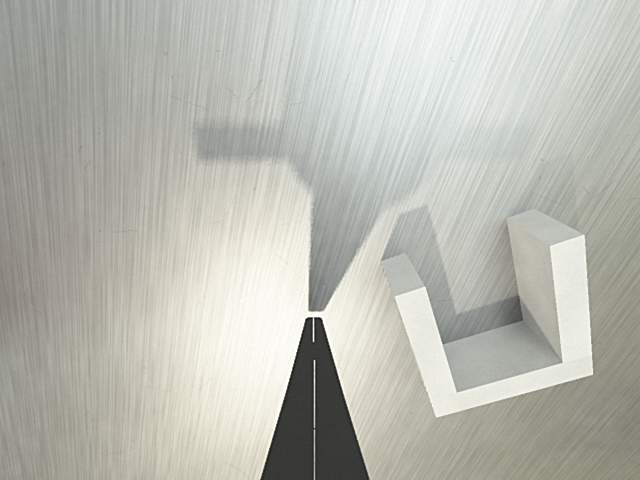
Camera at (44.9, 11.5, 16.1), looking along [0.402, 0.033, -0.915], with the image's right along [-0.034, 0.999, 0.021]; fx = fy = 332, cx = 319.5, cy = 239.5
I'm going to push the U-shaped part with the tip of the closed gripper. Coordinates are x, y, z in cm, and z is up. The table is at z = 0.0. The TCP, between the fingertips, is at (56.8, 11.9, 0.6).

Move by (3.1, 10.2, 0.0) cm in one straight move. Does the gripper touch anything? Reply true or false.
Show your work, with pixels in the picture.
Path of the gripper's tip: (313, 320) to (476, 364)
Height above the table: 0.6 cm to 0.6 cm
After 4.9 cm, a finger hits the U-shaped part at (421, 373).
Answer: true
